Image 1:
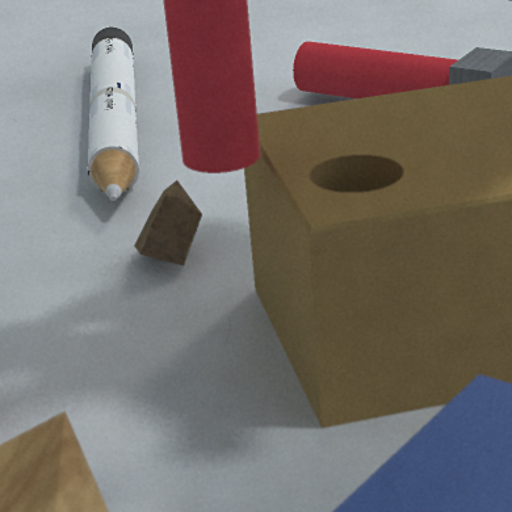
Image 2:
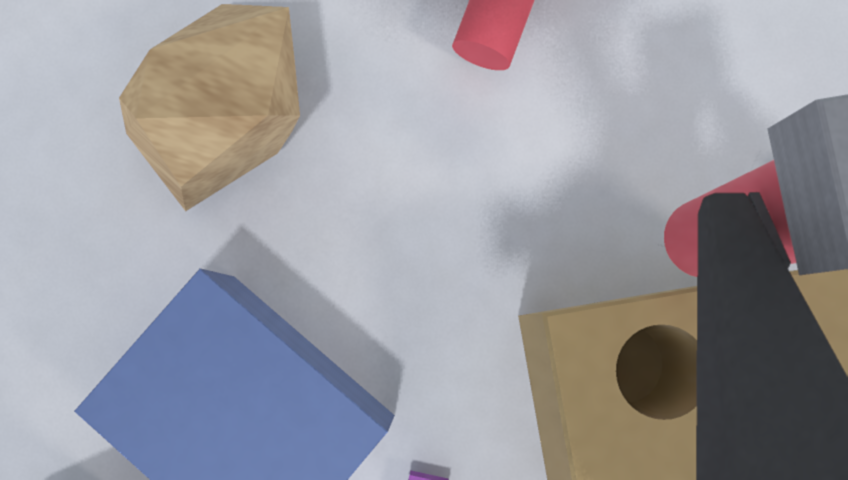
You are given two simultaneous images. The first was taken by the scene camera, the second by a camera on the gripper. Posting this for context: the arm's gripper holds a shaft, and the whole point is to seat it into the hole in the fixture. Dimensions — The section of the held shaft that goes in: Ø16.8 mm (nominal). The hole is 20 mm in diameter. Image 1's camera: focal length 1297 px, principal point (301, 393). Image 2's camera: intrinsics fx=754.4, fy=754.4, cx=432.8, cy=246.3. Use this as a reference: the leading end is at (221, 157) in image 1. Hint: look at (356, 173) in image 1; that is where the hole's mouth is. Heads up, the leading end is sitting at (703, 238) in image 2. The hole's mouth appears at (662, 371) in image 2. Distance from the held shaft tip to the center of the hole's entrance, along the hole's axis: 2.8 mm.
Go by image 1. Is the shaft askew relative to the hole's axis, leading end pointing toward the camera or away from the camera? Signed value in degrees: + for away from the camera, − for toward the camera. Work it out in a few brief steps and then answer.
If it were straight, the shaft would be seen about 68° from end-on
It's seen about 67° from end-on
Its back end leans 68 - 67 = 1° toward the camera, so its leading end points away from the camera
Answer: +1

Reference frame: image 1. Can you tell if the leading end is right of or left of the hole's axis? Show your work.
Leading end at (221, 157), hole at (356, 173)
Gap along the axis ≈ 2.8 mm
Pushed straight in, it lands at (222, 169)
Its miss has a component of 133.1 px left
Scale that way ≈ 4.67 px/mm
Offset = 133.1 / 4.67 = 28.5 mm
Answer: Left

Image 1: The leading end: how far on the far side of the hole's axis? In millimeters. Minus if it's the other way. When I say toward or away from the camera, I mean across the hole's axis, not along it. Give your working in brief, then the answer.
Image 1: leading end at (221, 157), hole at (356, 173)
Image 2: leading end at (703, 238), hole at (662, 371)
Let g be the gap along the axis, d the offset away from image 1's camera, and s the offset to the right in image 1
s ≈ -28.5 mm
In image 1 it looks 4.8 mm out along the axis: 0.92 g + 0.39 d + 0.02 s = 4.8
In image 2 it looks 3.3 mm out along the axis: 0.29 g + 0.94 d + 0.16 s = 3.3
Solving: g = 2.6 mm, d = 7.5 mm
Answer: +7.5

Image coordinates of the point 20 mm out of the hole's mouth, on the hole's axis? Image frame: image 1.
(352, 81)

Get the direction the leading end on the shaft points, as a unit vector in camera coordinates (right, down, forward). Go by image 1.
[0.06, 0.83, 0.55]

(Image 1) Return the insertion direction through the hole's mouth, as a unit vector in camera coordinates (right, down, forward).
[0.06, 0.84, 0.54]

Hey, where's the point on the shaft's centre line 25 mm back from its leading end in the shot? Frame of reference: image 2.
(751, 222)

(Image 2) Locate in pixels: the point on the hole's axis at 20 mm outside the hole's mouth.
(695, 378)

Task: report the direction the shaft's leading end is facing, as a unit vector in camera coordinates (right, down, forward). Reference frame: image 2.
[0.01, 0.10, 0.99]

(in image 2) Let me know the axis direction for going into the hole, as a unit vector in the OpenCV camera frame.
[0.00, 0.10, 0.99]

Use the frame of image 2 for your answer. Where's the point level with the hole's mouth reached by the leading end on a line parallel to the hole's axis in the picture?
(698, 239)
